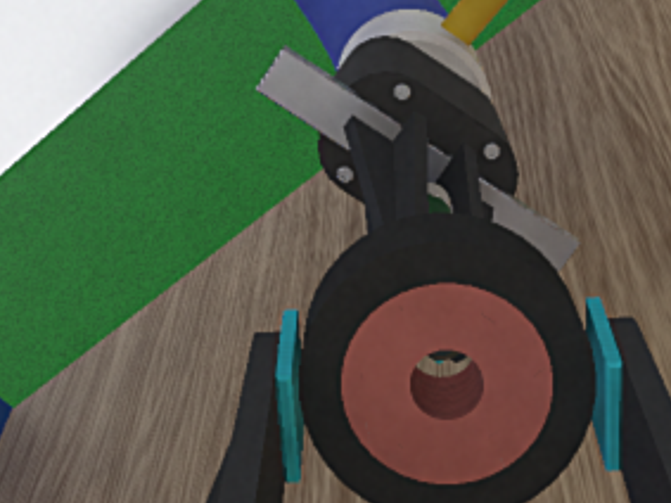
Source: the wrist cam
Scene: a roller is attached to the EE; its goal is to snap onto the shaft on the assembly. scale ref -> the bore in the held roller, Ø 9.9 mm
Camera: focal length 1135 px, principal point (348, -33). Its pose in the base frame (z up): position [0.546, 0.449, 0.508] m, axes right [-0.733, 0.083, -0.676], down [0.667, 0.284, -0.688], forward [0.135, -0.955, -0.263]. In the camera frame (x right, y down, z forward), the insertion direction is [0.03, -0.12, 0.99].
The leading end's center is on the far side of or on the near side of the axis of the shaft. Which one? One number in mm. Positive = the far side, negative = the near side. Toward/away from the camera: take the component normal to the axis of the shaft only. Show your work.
Leading end at (441, 344), shaft at (441, 343)
Gap along the axis ≈ 65.2 mm
Pushed straight on, it lands at (424, 197)
Its miss has a component of 147.2 px to the near side
Scale that way ≈ 4.76 px/mm
Offset = 147.2 / 4.76 = 30.9 mm
Final answer: -30.9
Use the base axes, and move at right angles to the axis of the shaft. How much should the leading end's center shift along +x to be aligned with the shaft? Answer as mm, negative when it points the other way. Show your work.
Move right ≈ 0.0 mm, along [-0.81, 0.09, -0.58]
Move to the far side ≈ 31.0 mm, along [0.58, 0.18, -0.79]
x: 0.0 × -0.81 + 31.0 × 0.58 = 18.0 mm
Final answer: 18.0
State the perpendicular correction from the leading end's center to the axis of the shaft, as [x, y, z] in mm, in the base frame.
[18.1, 5.5, -24.5]
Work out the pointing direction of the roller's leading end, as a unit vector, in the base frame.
[0.04, -0.98, -0.20]
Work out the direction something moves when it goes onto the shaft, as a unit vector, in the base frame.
[0.03, -0.98, -0.20]
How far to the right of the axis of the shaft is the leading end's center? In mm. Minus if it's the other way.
0.0
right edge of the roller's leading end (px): (579, 329)
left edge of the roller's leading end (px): (305, 358)
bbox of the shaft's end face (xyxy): [428, 331, 454, 356]
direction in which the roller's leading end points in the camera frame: [0.02, -0.12, 0.99]
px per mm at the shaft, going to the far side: 4.7
